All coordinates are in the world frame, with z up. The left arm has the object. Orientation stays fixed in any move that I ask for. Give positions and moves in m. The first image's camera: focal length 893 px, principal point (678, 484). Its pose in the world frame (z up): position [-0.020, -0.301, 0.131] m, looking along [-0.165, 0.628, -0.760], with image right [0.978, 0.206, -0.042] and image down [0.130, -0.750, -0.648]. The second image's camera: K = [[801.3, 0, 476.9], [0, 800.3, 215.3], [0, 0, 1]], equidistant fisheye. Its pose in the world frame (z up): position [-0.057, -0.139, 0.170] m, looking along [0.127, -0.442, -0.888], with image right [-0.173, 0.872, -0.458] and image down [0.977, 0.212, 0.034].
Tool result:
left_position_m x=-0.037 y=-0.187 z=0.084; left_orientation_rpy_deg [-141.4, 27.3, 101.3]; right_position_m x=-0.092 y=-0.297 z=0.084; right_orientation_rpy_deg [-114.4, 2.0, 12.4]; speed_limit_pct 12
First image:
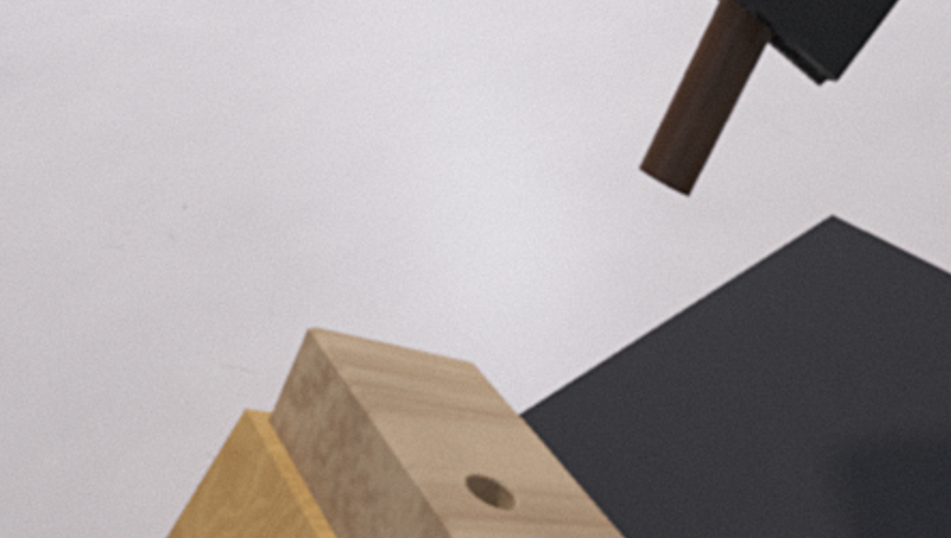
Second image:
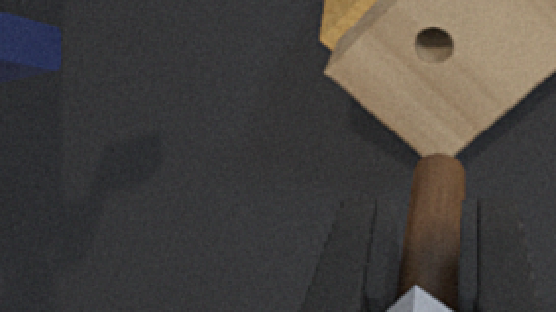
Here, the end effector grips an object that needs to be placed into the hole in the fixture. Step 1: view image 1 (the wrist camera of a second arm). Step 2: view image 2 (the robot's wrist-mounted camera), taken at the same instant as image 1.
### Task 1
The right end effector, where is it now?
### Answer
x=-0.092 y=-0.297 z=0.084

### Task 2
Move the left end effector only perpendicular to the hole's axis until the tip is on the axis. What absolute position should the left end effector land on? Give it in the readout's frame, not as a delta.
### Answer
x=-0.037 y=-0.190 z=0.086

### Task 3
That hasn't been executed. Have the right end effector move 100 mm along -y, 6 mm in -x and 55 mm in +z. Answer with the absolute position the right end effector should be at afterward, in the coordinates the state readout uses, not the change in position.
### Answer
x=-0.098 y=-0.397 z=0.139
